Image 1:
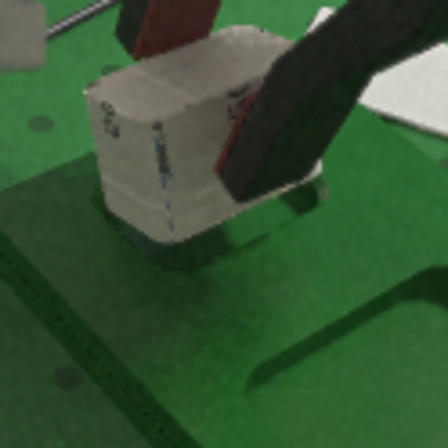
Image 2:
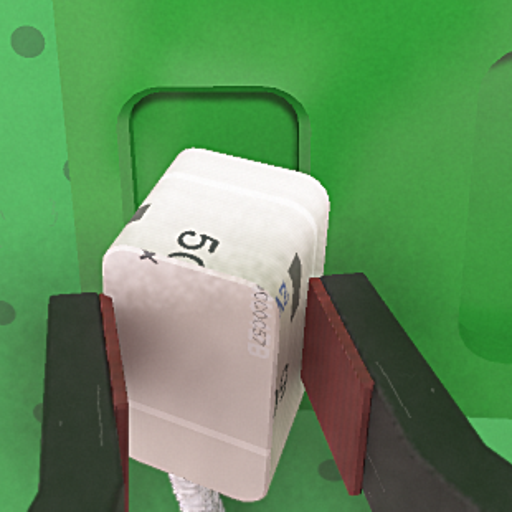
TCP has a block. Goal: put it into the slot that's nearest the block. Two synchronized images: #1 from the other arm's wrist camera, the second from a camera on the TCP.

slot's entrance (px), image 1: (212, 193)
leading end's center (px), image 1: (214, 187)
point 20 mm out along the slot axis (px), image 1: (223, 113)
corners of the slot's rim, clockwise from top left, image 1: (89, 192), (247, 122), (332, 193), (171, 274)
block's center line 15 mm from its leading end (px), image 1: (204, 116)
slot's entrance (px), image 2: (215, 211)
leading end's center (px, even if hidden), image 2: (246, 263)
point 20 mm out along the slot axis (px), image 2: (210, 294)
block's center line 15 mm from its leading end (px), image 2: (211, 330)
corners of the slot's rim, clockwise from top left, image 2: (124, 96), (299, 96), (298, 317), (140, 312)
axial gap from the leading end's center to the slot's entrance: 0.0074 m
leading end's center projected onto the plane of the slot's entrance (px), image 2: (246, 234)
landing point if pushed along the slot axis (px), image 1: (210, 215)
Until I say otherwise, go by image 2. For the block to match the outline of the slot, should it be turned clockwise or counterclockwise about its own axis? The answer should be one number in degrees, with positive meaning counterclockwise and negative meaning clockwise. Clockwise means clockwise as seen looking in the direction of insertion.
4
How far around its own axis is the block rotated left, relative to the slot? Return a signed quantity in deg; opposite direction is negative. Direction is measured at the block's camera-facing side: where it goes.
-4
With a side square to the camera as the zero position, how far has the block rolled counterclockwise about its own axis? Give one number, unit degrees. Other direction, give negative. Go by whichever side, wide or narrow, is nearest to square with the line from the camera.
19
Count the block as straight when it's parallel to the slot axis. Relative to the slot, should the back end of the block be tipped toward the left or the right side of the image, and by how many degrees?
Toward the right side, 18 degrees
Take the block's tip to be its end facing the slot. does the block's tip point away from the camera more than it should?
no
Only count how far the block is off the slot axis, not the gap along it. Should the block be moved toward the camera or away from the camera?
toward the camera
